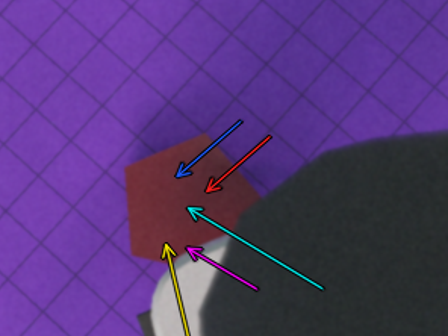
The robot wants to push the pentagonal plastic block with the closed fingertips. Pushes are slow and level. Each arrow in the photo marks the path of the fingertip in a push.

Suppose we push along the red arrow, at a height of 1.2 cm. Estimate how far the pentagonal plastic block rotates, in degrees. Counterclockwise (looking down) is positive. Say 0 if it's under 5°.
0
